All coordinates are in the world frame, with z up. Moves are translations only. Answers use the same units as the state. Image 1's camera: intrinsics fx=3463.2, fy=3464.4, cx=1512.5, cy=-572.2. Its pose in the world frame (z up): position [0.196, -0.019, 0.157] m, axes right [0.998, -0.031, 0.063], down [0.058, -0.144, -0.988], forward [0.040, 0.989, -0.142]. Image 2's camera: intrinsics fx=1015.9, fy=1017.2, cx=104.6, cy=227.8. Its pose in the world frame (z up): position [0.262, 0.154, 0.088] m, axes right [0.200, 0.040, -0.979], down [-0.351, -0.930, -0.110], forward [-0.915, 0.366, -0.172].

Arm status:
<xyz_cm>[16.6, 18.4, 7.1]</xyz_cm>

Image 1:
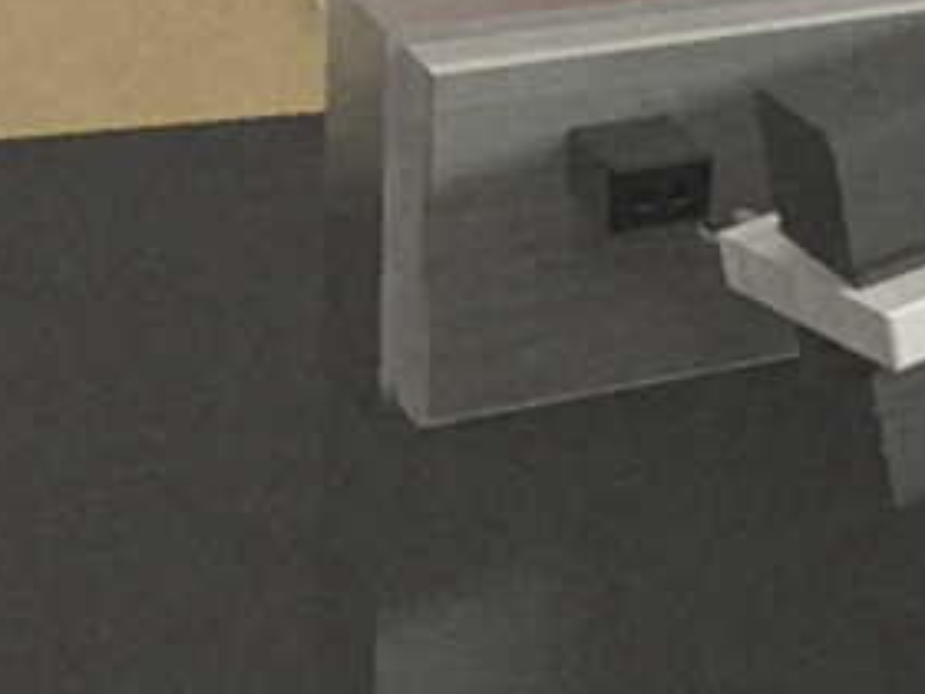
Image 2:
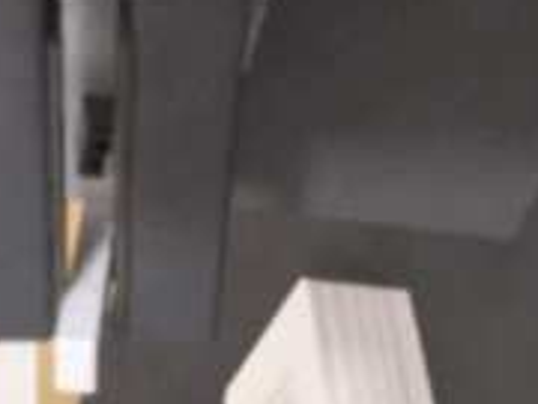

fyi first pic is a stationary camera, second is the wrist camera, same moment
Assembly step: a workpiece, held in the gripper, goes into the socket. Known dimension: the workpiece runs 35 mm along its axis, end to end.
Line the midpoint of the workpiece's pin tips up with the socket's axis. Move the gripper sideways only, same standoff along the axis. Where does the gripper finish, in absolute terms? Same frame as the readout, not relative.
[16.4, 18.3, 7.1]
